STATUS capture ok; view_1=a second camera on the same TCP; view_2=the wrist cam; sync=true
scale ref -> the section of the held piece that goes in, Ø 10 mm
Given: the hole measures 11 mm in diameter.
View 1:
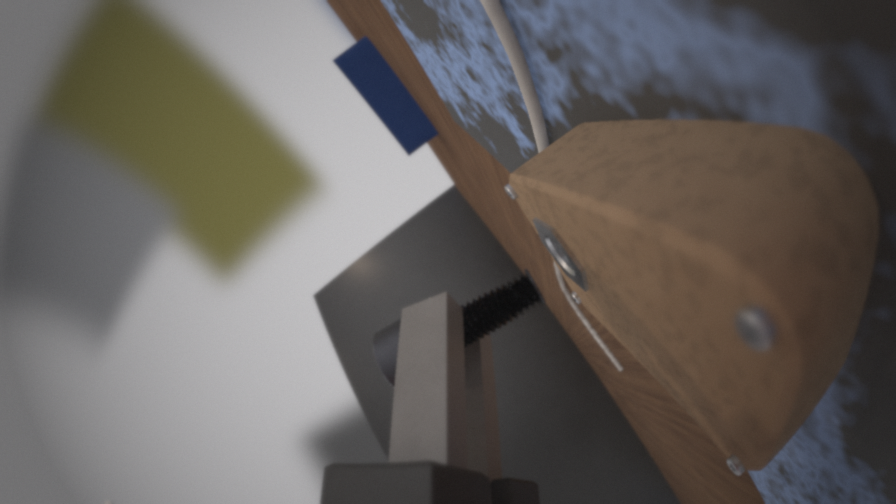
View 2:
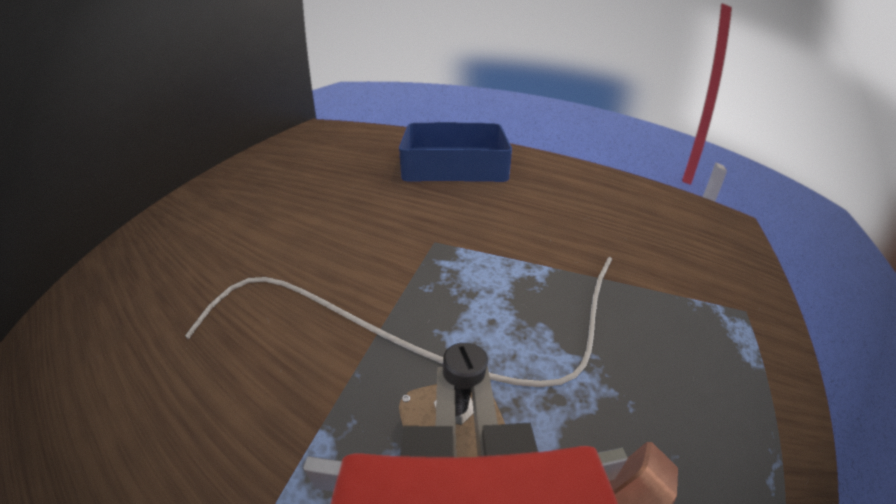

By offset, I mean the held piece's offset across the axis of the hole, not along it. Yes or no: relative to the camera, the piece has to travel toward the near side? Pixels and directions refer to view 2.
No
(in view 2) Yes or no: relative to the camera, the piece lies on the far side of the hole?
No
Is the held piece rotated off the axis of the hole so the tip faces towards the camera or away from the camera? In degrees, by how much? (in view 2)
Towards, 6.5°
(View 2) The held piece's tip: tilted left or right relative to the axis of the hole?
Left
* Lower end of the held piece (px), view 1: (536, 285)
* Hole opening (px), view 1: (559, 255)
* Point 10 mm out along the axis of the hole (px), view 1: (528, 279)
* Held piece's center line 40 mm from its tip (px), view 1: (398, 359)
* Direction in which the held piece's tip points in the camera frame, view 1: [0.85, -0.50, -0.16]
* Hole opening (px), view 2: (454, 406)
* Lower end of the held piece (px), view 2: (458, 407)
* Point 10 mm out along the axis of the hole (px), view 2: (455, 398)
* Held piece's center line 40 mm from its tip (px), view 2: (465, 360)
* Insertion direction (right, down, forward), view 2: [0.00, 0.78, 0.63]
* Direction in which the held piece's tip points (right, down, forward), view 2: [-0.04, 0.84, 0.54]
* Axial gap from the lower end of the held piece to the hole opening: 9.6 mm
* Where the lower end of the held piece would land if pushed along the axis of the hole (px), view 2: (458, 414)
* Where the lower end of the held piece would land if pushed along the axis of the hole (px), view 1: (568, 261)
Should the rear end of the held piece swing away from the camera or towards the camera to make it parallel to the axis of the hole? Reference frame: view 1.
Towards
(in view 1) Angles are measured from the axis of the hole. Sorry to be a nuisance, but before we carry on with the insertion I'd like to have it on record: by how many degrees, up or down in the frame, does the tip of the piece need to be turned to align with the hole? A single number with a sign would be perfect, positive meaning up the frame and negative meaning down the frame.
+6.5°
